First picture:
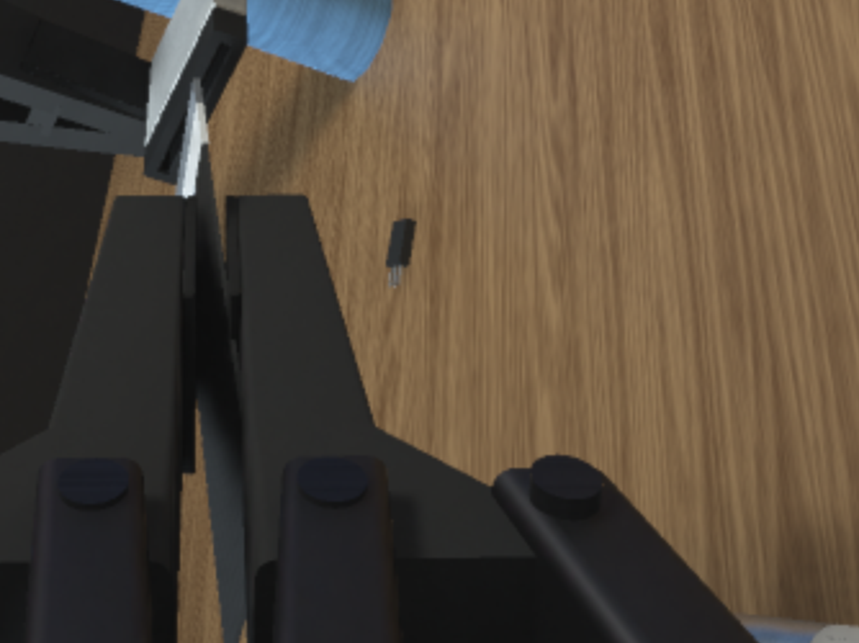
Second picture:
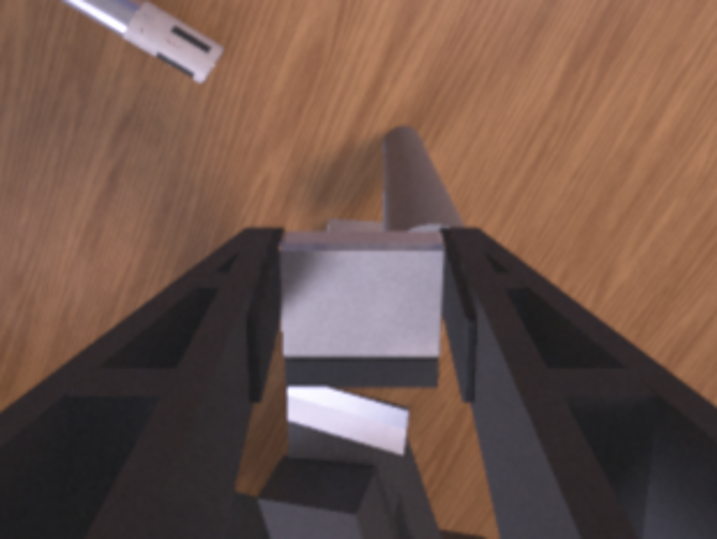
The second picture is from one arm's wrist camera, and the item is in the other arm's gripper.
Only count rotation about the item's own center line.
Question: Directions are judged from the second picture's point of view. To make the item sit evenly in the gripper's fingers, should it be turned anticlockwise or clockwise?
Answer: clockwise

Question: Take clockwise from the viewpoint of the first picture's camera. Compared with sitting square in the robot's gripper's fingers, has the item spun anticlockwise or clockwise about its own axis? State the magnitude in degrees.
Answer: 7° clockwise

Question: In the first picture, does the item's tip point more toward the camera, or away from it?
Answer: away

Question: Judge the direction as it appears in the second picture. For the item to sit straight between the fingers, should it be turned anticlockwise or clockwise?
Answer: clockwise
